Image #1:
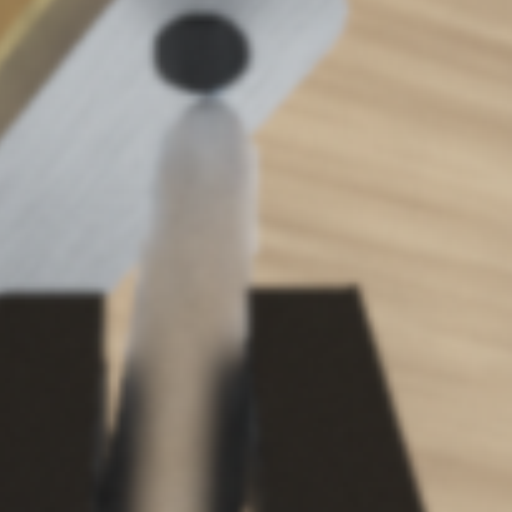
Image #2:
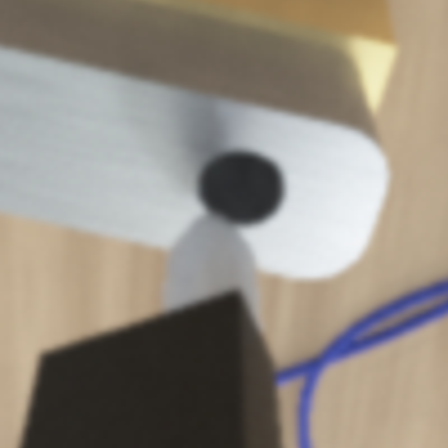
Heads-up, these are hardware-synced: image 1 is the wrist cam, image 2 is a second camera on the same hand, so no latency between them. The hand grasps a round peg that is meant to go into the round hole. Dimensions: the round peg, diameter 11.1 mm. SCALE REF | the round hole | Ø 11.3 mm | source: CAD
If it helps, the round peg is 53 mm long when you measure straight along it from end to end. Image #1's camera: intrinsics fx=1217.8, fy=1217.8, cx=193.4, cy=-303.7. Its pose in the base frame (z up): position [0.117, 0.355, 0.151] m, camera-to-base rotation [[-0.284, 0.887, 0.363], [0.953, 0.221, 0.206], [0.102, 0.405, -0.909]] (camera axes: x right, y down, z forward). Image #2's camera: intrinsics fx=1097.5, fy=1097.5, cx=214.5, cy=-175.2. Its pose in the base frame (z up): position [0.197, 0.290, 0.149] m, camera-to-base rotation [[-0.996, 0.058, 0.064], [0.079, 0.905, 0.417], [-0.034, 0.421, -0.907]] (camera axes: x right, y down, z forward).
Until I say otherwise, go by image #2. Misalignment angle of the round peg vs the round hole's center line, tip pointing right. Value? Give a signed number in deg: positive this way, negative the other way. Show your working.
Tip at x=211, y=234
10 mm back along its center line: x=211, y=284
If it were straight, that would be at x=211, y=289
The difference has a component of 0.3 px right
At about 8.45 px/mm, that's 0.3 / 8.45 = 0.0 mm
Its tail end leans asin(0.0 / 10) = 0° that way
=> 0
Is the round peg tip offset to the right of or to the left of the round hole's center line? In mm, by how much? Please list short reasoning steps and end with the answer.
Tip at x=211, y=234, round hole at x=241, y=189
Gap along the axis ≈ 5.4 mm
Pushed straight in, it lands at x=211, y=207
Its miss has a component of 30.3 px left
Scale that way ≈ 7.61 px/mm
Offset = 30.3 / 7.61 = 4.0 mm
=> Left, 4.0 mm
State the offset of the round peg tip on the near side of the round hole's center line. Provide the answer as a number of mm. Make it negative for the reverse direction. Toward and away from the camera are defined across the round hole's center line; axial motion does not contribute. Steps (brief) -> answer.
Image #2: tip at x=211, y=234, round hole at x=241, y=189
Image #1: tip at x=211, y=119, round hole at x=200, y=55
Let g be the gap along the axis, d the offset away from image #2's camera, and s the offset to the right in image #2
s ≈ -4.0 mm
In image #2 it looks 5.3 mm out along the axis: 0.58 g + 0.81 d + 0.02 s = 5.3
In image #1 it looks 1.2 mm across the axis (right is positive): 0.94 d + 0.34 s = 1.2
Solving: g = 5.5 mm, d = 2.7 mm
=> -2.7
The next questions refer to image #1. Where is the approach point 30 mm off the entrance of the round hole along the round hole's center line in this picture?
x=200, y=252
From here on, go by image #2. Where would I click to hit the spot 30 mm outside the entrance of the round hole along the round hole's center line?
x=248, y=365
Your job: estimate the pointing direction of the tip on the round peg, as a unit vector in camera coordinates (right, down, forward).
[0.00, -0.23, 0.97]
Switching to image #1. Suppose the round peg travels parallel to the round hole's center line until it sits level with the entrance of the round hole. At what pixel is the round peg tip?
x=211, y=89
